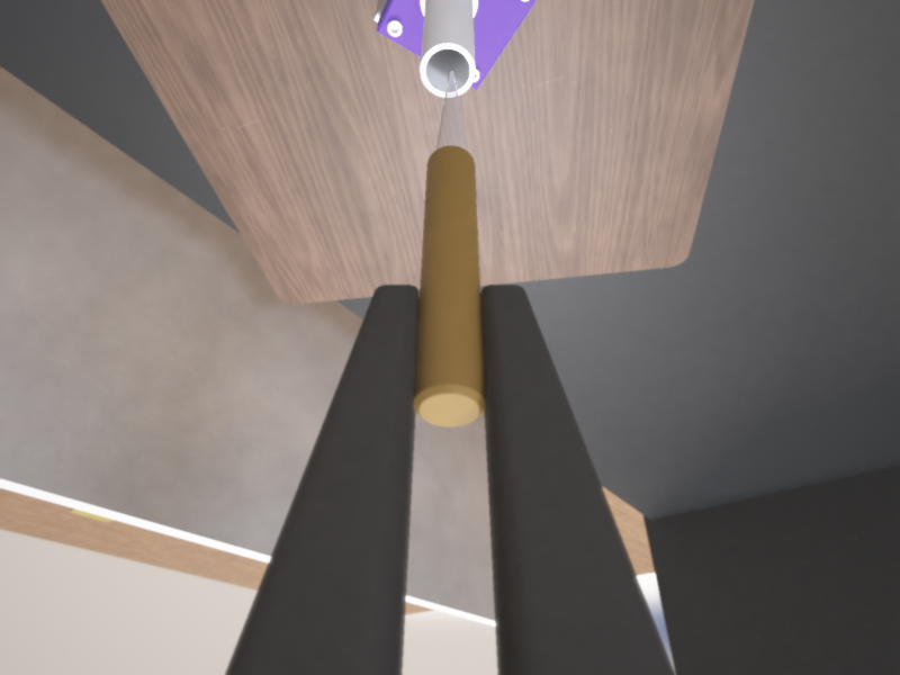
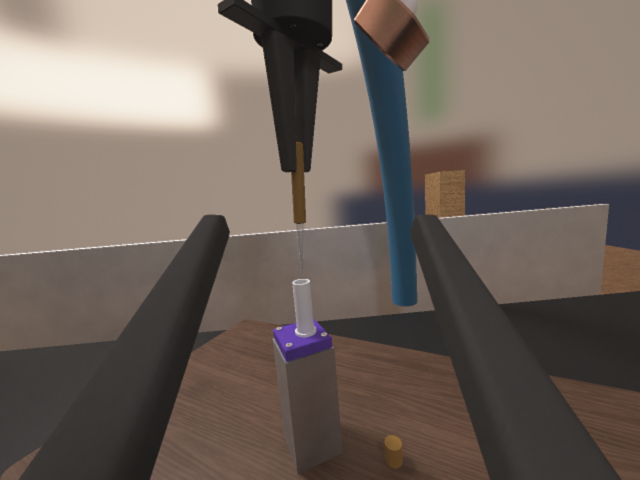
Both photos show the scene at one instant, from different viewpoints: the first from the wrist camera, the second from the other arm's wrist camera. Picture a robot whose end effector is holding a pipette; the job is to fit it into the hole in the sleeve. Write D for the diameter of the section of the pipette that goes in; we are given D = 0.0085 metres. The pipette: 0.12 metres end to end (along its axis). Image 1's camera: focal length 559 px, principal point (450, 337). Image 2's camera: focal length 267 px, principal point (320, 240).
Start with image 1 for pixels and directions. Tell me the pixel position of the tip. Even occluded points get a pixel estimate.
(451, 73)
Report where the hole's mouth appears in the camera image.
(447, 71)
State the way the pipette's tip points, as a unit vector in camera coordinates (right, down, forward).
[0.00, -0.76, 0.65]
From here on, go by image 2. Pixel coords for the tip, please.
(302, 273)
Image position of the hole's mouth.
(301, 281)
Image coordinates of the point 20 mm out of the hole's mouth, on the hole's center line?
(299, 261)
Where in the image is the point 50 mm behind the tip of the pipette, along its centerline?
(300, 222)
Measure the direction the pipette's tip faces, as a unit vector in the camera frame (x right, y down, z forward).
[0.03, 0.98, 0.20]
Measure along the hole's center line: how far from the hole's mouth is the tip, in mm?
8.8 mm
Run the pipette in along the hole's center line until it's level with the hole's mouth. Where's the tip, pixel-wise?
(303, 282)
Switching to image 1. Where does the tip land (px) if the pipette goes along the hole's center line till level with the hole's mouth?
(451, 59)
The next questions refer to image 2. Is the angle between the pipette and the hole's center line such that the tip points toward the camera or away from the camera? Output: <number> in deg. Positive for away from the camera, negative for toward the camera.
2
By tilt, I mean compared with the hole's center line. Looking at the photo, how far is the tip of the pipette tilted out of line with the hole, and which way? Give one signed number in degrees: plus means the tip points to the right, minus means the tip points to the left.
-3°
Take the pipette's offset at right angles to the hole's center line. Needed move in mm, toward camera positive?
-3.4 mm
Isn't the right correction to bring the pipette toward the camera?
No
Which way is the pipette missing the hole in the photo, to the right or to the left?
It's missing it to the right.
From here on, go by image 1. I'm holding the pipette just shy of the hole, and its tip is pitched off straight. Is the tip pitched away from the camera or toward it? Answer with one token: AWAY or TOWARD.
AWAY
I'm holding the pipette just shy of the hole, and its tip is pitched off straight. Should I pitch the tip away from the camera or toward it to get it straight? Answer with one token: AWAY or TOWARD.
TOWARD
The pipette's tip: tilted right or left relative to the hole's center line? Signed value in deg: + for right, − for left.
0
